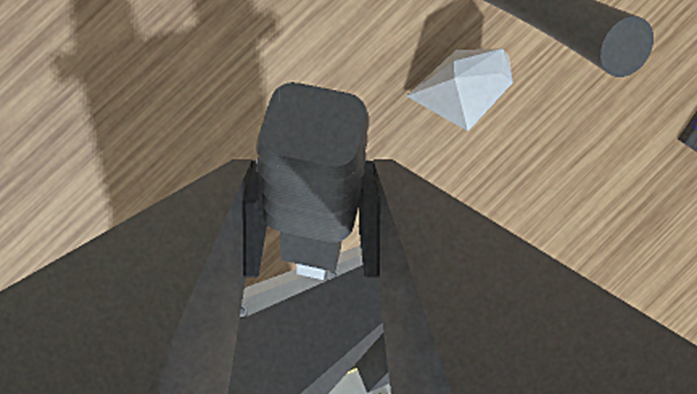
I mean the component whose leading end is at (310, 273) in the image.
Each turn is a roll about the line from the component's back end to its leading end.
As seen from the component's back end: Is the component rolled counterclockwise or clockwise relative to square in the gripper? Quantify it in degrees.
clockwise, 13.1 deg
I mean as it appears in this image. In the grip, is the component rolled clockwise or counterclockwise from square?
clockwise
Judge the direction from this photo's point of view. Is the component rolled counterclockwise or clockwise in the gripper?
clockwise
